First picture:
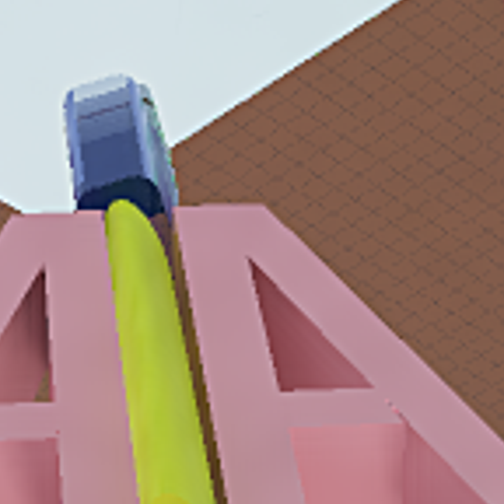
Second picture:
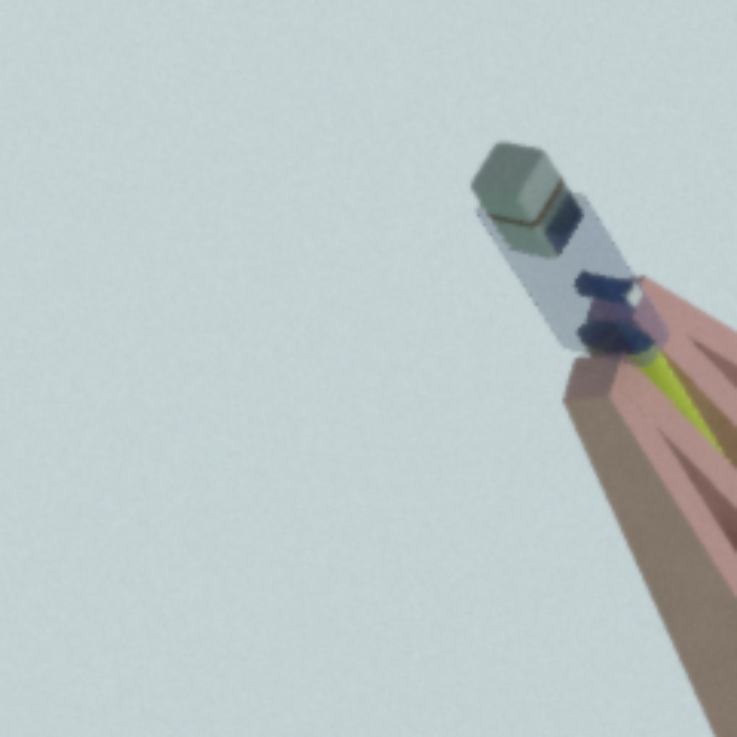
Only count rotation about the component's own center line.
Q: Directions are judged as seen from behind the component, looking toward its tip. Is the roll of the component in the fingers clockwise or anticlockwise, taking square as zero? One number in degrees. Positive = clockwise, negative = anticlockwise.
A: -15

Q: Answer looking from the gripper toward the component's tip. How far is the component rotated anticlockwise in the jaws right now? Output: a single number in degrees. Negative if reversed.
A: 15

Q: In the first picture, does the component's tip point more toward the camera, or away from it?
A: Away
